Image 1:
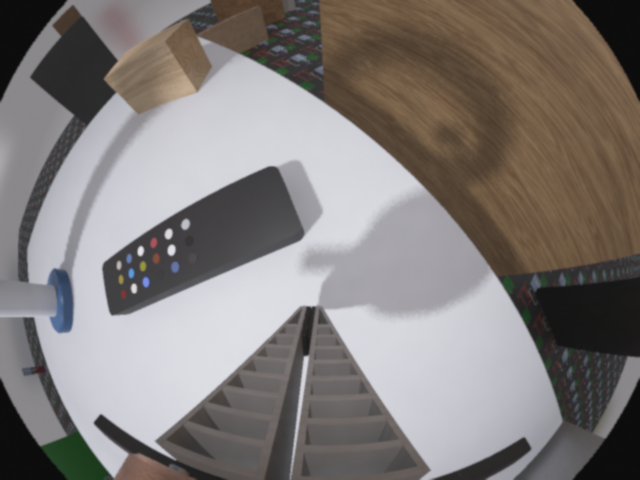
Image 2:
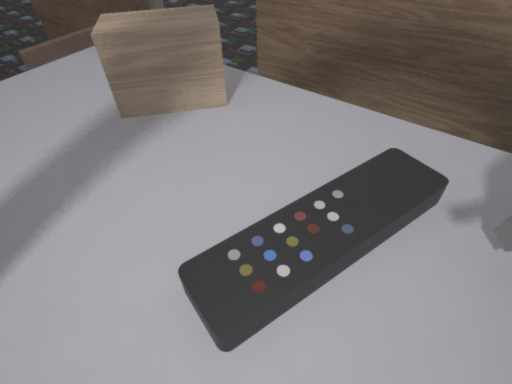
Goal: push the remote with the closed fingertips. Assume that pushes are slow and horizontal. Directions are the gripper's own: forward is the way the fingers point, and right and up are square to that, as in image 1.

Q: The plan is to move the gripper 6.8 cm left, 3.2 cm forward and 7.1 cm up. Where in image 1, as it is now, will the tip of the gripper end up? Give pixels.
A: (211, 191)

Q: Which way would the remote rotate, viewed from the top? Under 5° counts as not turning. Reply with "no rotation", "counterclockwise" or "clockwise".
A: counterclockwise
